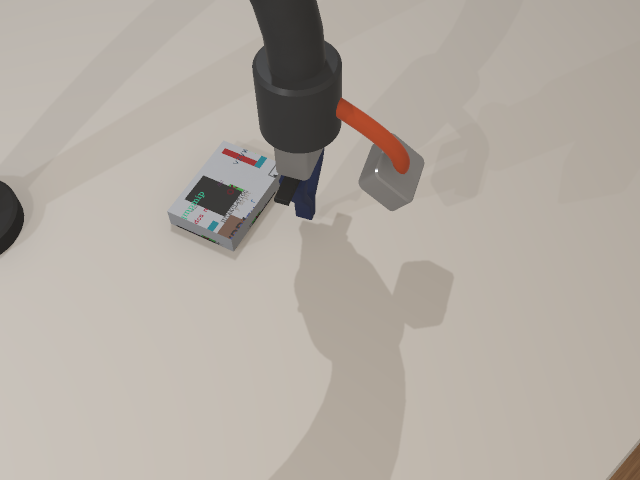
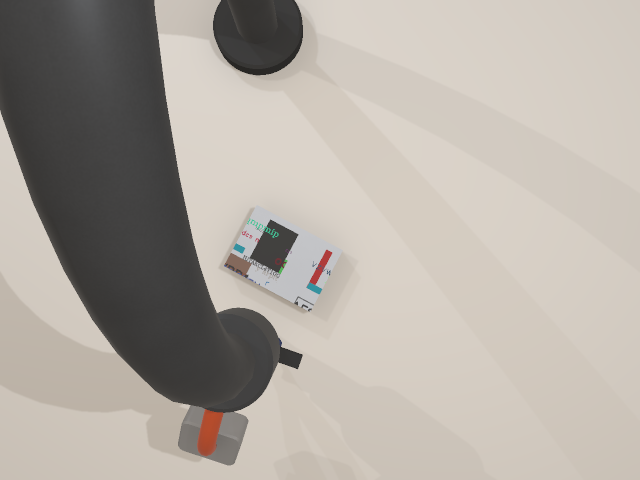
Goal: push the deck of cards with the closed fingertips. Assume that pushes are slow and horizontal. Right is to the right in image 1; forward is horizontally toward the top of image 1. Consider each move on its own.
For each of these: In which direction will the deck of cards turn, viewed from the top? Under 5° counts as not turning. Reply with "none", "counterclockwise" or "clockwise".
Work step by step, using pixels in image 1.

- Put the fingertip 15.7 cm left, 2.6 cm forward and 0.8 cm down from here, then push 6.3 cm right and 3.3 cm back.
Center of mass: [228, 194]
Path: [138, 198] to [202, 226]
Looking along the push, its line passes 3.9 cm right of the center of mass.
Pushing on the right turns it counterclockwise.
Answer: counterclockwise

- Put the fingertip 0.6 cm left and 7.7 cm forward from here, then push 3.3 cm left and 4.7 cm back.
Center of mass: [228, 194]
Path: [300, 149] to [264, 187]
Looking along the push, its line passes 2.5 cm left of the center of mass.
Pushing on the left turns it clockwise.
Answer: clockwise

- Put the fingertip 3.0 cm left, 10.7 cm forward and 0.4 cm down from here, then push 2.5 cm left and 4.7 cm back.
Center of mass: [228, 194]
Path: [276, 128] to [249, 165]
Looking along the push, its line passes 0.1 cm right of the center of mass.
That leaves almost no lever to turn it.
Answer: none

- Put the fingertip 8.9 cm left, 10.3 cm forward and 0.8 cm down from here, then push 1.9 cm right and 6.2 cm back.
Center of mass: [228, 194]
Path: [217, 135] to [232, 184]
Looking along the push, its line passes 0.7 cm left of the center of mass.
Pushing on the left turns it clockwise.
Answer: clockwise

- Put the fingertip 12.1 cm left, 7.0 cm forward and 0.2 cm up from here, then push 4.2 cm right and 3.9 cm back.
Center of mass: [228, 194]
Path: [179, 154] to [220, 185]
The line of the push goes through the center of mass.
That leaves almost no lever to turn it.
Answer: none
